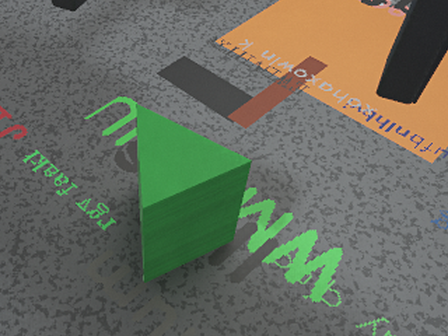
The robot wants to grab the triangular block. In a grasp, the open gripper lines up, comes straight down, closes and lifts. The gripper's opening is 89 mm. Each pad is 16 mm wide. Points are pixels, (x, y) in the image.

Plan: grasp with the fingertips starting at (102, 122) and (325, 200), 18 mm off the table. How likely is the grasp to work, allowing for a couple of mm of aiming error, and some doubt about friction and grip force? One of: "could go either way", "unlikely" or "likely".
could go either way
